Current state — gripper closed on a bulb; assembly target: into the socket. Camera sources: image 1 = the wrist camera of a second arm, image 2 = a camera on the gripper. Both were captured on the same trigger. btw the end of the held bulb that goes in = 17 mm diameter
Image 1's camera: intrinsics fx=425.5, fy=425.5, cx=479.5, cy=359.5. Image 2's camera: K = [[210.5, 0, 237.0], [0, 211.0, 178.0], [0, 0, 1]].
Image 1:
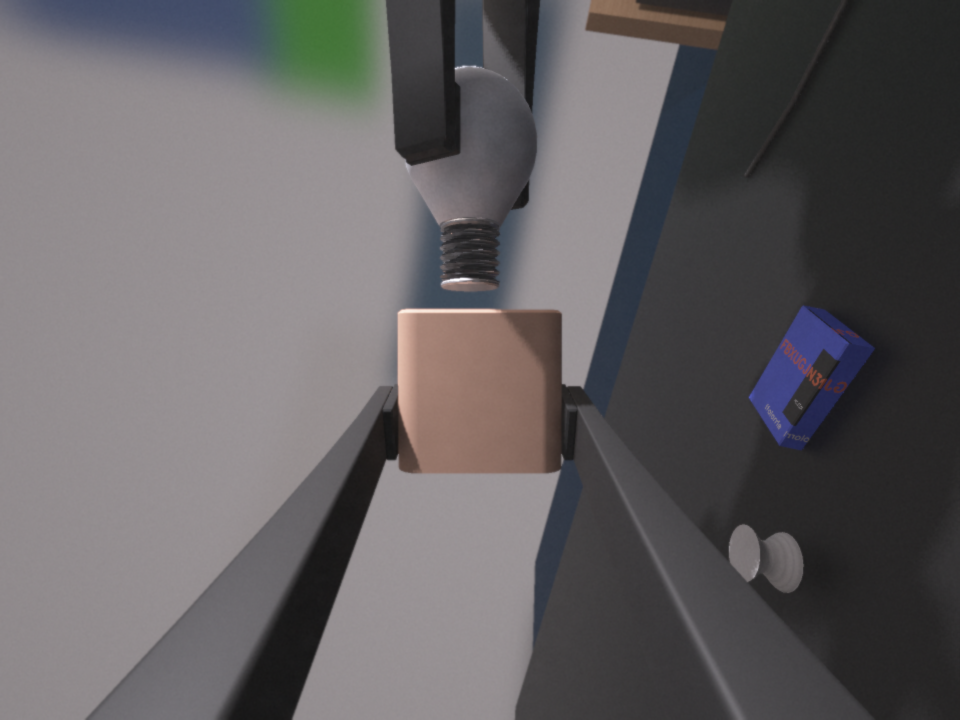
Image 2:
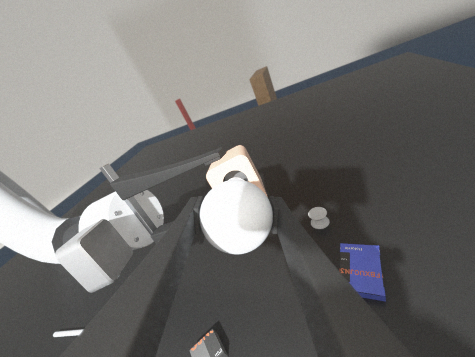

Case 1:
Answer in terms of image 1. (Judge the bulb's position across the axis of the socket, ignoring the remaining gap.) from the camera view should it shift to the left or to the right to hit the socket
to the left

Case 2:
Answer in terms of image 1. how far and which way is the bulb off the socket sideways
1.6 mm right

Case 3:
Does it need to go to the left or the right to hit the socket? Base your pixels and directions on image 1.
left
